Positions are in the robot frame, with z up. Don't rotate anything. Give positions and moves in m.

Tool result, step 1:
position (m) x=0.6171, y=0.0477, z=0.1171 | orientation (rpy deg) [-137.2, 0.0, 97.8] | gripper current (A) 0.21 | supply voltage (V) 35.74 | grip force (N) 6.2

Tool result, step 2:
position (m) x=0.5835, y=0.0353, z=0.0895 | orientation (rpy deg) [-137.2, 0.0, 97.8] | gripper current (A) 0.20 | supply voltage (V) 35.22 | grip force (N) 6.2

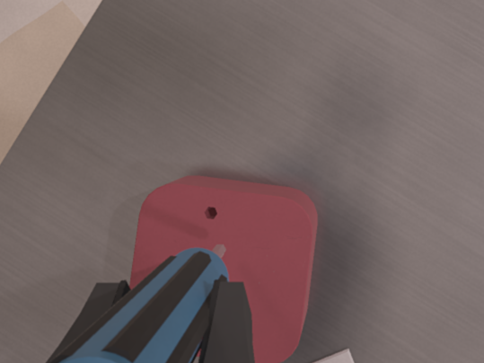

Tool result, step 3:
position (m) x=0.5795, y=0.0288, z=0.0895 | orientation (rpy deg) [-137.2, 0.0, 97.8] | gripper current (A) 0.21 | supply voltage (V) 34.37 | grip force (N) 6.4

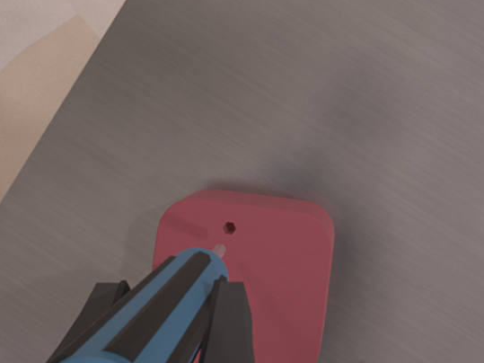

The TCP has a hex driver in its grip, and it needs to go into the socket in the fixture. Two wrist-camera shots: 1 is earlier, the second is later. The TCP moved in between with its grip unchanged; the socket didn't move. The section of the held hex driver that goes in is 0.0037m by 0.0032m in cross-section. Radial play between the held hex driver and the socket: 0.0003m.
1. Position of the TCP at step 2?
x=0.5835, y=0.0353, z=0.0895
